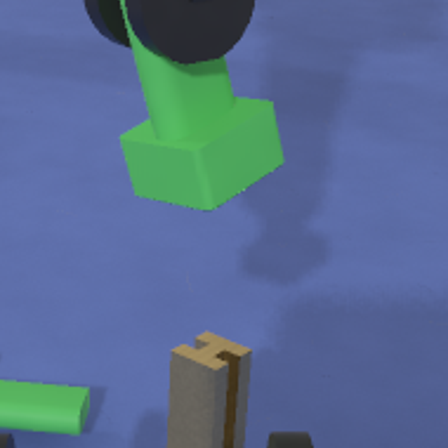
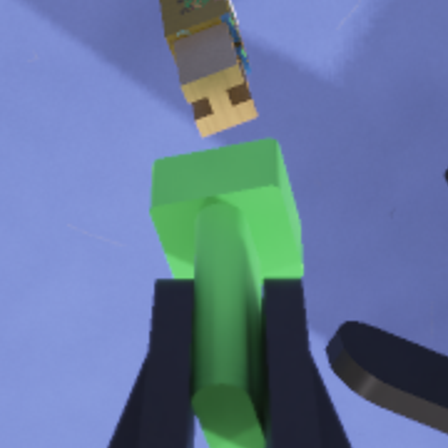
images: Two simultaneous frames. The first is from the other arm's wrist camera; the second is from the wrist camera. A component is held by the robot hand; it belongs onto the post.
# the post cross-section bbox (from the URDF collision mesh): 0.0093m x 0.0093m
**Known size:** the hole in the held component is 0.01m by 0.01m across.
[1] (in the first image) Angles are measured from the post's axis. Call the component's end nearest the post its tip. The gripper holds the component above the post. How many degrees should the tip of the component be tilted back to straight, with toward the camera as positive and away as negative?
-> +4°
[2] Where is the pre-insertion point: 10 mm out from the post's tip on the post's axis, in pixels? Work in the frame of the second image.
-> x=225, y=128
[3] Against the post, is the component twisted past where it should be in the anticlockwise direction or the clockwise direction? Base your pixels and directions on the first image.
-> clockwise
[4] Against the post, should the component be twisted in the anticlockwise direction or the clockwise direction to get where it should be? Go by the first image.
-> anticlockwise
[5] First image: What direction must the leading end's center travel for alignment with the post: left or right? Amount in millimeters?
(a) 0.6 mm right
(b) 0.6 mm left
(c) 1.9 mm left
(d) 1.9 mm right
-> d
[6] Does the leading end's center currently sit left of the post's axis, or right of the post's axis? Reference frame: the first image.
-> left
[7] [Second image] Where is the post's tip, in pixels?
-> x=219, y=101
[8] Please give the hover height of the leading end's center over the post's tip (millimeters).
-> 28.6
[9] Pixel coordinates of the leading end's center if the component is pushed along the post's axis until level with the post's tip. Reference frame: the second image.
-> x=210, y=109
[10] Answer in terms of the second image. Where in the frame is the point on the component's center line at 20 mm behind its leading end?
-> x=228, y=303
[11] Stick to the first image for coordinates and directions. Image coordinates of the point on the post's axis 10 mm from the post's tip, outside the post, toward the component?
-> x=214, y=293
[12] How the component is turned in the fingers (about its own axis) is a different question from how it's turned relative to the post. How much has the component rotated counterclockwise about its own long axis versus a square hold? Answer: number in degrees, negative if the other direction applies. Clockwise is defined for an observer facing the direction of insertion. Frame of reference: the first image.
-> 13
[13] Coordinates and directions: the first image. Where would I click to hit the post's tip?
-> x=211, y=350
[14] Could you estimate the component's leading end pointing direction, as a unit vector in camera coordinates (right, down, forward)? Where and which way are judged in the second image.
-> [0.00, -0.68, 0.73]
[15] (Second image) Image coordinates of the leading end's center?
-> x=228, y=194
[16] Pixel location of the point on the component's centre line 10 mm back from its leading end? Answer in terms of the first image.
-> x=194, y=117
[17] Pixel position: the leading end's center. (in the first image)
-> x=209, y=179
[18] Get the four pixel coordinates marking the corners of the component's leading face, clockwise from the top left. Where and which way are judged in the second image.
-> x=150, y=158, x=276, y=135, x=302, y=227, x=183, y=248
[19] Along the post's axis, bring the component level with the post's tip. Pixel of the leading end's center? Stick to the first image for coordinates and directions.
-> x=199, y=347
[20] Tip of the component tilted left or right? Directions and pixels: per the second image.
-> Right
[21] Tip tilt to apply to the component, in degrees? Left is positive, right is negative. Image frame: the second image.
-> +8°
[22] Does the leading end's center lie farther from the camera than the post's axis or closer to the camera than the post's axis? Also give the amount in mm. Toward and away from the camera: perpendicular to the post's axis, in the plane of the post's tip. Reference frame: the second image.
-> 1.0 mm farther
